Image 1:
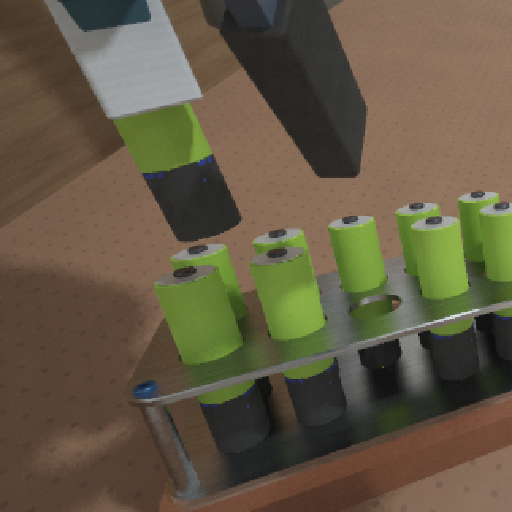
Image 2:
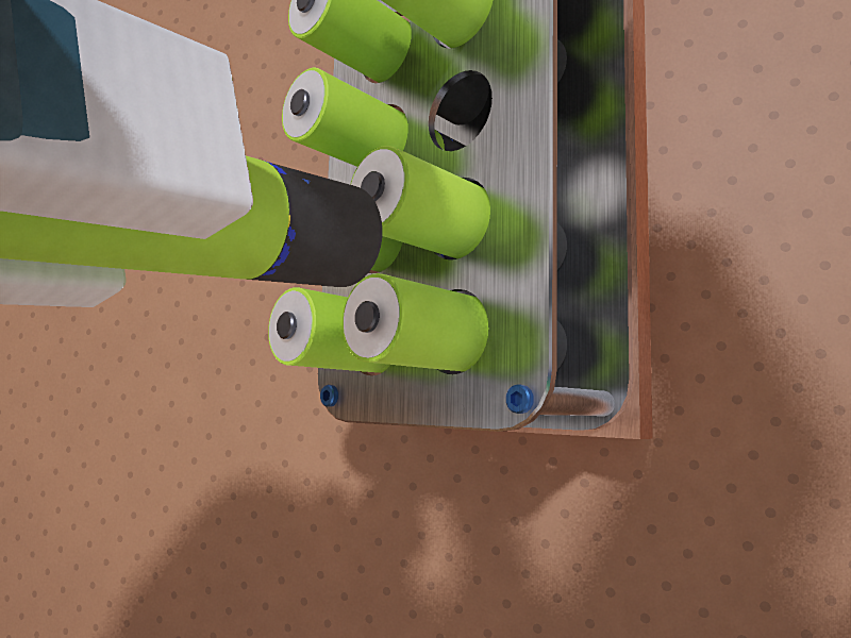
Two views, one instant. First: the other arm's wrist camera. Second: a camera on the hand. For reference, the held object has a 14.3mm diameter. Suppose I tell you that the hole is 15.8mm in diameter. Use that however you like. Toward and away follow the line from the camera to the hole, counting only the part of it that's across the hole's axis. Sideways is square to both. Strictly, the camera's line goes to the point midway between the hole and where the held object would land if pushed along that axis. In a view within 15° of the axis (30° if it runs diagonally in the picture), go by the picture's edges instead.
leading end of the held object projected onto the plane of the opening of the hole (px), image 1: [250, 348]
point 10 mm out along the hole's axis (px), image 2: [424, 90]
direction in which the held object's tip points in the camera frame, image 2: [0.60, 0.02, 0.80]

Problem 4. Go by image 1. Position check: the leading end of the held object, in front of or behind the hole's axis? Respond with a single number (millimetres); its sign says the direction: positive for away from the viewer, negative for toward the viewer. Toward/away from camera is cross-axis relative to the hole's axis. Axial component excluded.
-5.1

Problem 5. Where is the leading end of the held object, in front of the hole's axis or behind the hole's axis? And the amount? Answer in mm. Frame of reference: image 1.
in front, 5.1 mm
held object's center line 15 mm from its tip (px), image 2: [259, 221]
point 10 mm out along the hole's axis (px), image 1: [368, 274]
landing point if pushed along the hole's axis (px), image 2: [483, 276]
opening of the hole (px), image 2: [458, 111]
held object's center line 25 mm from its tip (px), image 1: [158, 122]

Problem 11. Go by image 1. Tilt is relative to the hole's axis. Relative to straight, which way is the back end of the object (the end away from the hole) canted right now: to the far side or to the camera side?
Camera side
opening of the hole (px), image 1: [375, 305]
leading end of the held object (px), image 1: [210, 229]
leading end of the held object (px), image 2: [345, 236]
